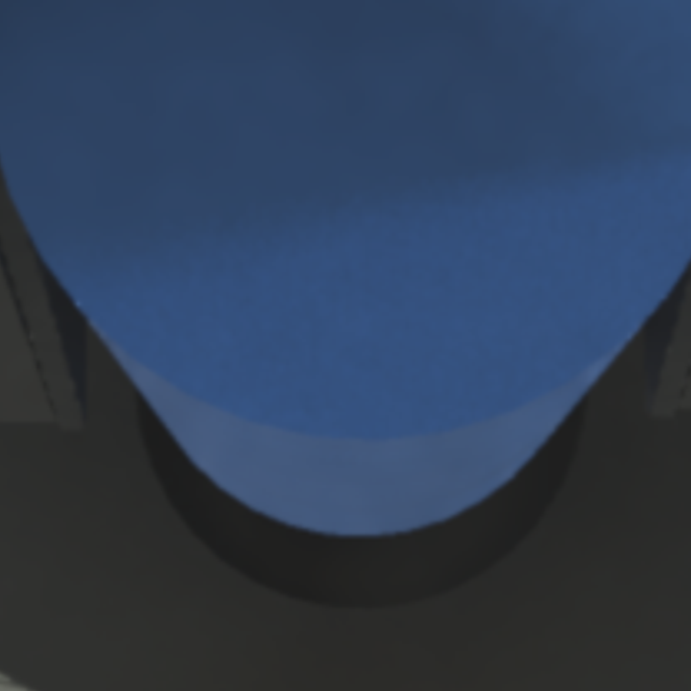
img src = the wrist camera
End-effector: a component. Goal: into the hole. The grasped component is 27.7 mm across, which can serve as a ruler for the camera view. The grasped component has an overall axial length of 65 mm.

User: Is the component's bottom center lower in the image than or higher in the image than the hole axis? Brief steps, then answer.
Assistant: Bottom at x=360, y=306, hole at x=361, y=379
Gap along the axis ≈ 21.6 mm
Pushed straight in, it lands at x=359, y=350
Its miss has a component of 28.7 px up in the image
Scale that way ≈ 14.64 px/mm
Offset = 28.7 / 14.64 = 2.0 mm
=> higher

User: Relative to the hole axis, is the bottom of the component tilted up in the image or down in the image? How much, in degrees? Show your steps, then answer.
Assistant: Bottom at x=360, y=306
50 mm back along its center line: x=365, y=134
If it were straight, that would be at x=365, y=134
The difference has a component of 0.0 px up in the image
At about 24.69 px/mm, that's 0.0 / 24.69 = 0.0 mm
Its top leans asin(0.0 / 50) = 0° that way
=> 0 degrees

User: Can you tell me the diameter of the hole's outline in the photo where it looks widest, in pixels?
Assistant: 462

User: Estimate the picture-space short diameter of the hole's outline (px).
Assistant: 451

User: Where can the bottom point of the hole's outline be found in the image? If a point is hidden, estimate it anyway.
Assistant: x=361, y=608

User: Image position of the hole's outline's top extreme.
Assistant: x=361, y=146

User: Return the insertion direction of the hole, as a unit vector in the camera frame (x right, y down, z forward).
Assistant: [0.01, -0.10, 1.00]

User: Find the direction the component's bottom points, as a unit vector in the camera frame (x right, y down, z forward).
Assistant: [0.01, -0.10, 1.00]

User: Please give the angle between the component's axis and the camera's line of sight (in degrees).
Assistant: 8
